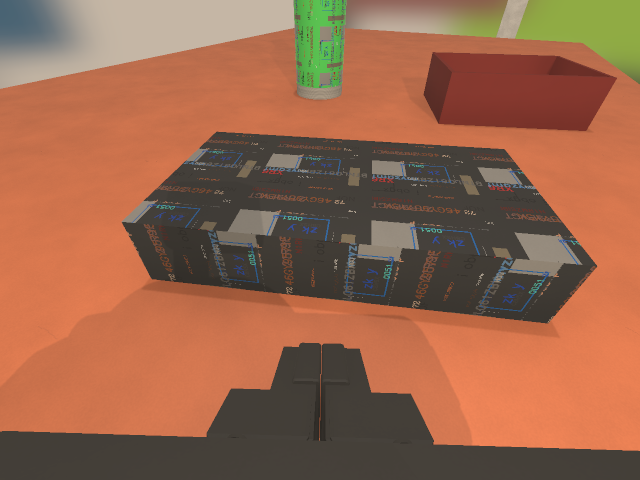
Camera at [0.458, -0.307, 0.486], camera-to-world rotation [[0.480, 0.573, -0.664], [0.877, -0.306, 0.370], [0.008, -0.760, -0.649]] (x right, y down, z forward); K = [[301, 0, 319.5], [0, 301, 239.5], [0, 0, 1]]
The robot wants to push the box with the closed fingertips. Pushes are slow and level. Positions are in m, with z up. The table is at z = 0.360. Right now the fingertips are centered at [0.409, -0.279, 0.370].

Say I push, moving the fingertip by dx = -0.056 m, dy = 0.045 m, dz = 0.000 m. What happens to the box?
It slides along with almost no turn.

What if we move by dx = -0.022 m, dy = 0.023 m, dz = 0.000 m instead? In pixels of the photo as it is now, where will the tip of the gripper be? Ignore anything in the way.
[340, 308]
